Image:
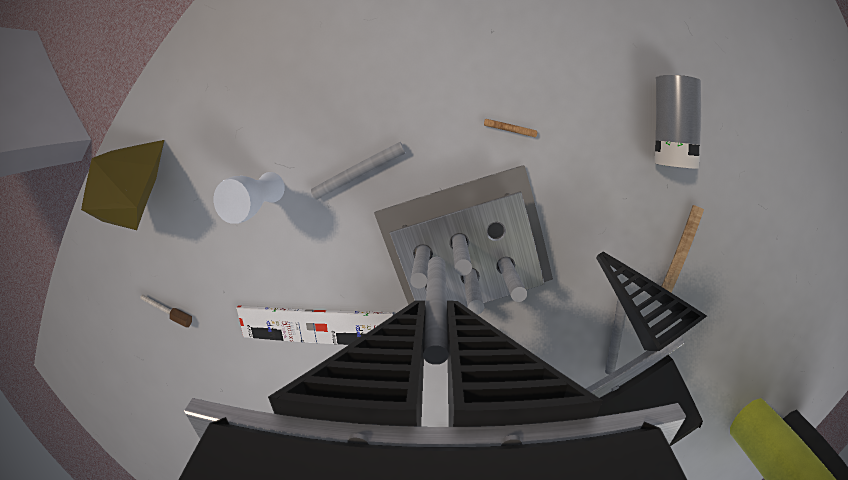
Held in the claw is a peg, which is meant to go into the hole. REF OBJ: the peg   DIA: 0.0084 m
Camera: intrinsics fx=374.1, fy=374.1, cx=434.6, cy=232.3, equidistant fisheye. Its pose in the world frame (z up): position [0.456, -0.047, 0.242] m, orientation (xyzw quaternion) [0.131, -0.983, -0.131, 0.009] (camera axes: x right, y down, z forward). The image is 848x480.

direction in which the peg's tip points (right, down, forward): [0.01, -0.37, 0.93]

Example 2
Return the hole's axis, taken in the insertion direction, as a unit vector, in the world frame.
[0.00, 0.00, -1.00]
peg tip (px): [436, 264]

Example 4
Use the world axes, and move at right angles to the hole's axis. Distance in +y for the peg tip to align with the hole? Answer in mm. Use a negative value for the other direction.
-14.3
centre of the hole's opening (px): [496, 231]
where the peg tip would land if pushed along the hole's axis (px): [437, 239]
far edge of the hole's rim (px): [497, 239]

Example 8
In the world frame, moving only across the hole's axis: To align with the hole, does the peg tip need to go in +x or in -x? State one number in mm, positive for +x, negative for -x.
-32.1
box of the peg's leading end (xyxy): [428, 256, 445, 272]
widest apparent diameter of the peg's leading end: 17 px
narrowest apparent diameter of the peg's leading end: 15 px

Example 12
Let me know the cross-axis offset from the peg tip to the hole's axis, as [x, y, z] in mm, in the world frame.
[-32.1, -14.3, 0.0]

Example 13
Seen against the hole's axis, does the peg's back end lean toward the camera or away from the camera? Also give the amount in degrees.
6° away

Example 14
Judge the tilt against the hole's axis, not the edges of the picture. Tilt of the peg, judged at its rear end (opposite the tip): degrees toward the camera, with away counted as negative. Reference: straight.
-6°
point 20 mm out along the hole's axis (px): [501, 240]
